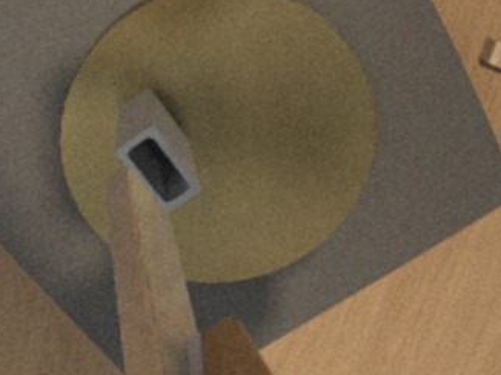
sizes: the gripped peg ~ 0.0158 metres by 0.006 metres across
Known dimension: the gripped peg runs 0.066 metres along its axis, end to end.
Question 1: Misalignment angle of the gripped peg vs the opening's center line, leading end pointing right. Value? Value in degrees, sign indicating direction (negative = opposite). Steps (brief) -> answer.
Leading end at [137, 199]
30 mm back along its center line: [153, 286]
If it were straight, that would be at [140, 272]
The difference has a component of 11.9 px right
At about 5.96 px/mm, that's 11.9 / 5.96 = 2.0 mm
Its tail end leans asin(2.0 / 30) = 4° that way, so its leading end points left
Final answer: -4
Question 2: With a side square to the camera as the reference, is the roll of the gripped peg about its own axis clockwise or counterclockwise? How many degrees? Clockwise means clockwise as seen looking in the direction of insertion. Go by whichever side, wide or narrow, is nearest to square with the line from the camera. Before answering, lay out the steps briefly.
Across its leading end, its midline runs from [125, 207] to [149, 192]
Square to the camera, that would run from [123, 202] to [152, 197]
So it's rolled about 26° counterclockwise
Final answer: 26° counterclockwise
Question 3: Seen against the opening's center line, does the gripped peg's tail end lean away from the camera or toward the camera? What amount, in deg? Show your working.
Leading end at [137, 199]
30 mm back along its center line: [153, 286]
If it were straight, that would be at [140, 272]
The difference has a component of 15.4 px away from the camera
At about 5.15 px/mm, that's 15.4 / 5.15 = 3.0 mm
Its tail end leans asin(3.0 / 30) = 6° that way, so its leading end points toward the camera
Final answer: 6° away
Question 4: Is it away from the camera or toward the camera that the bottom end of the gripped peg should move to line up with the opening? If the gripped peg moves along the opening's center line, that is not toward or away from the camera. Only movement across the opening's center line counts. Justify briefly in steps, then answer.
Leading end at [137, 199], opening at [158, 171]
Gap along the axis ≈ 30.9 mm
Pushed straight in, it lands at [136, 149]
Its miss has a component of 23.2 px toward the camera
Scale that way ≈ 3.78 px/mm
Offset = 23.2 / 3.78 = 6.1 mm
Final answer: Away
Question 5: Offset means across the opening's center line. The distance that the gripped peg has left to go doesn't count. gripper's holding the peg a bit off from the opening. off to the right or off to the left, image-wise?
to the left
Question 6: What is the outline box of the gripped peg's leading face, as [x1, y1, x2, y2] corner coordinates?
[102, 164, 170, 233]
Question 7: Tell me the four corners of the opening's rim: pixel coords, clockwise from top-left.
[125, 153], [151, 135], [191, 188], [166, 205]
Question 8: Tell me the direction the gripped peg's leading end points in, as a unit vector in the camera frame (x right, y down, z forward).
[-0.16, -0.64, 0.75]
